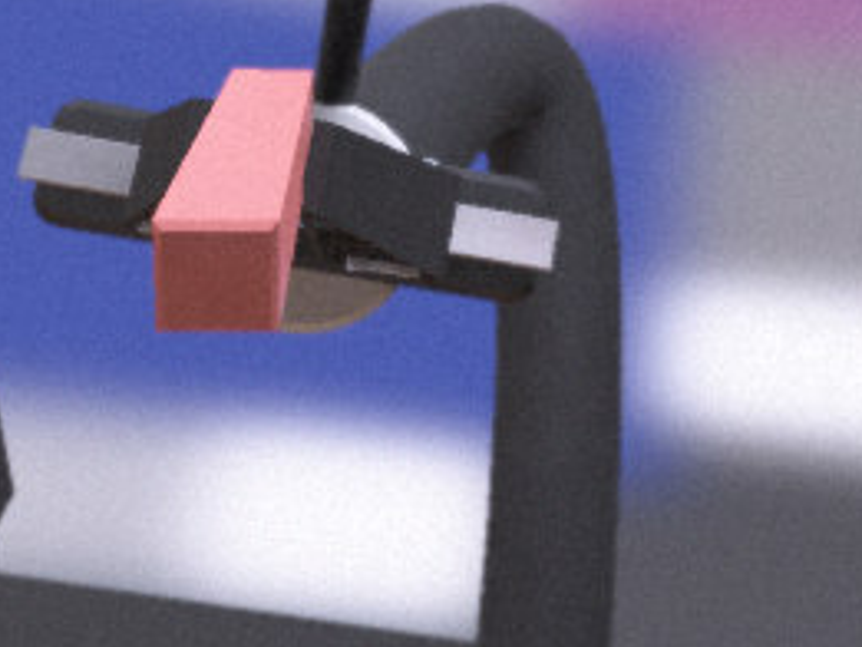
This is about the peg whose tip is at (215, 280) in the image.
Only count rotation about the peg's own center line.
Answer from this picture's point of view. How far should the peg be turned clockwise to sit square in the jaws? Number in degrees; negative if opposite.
9

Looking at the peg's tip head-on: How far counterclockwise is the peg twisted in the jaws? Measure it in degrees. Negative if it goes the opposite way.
9

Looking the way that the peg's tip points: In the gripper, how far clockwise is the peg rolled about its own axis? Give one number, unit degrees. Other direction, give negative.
9

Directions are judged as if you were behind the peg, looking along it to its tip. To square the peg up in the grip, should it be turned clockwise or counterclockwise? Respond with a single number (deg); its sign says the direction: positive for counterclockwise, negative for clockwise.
9

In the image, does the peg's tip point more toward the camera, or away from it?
Toward
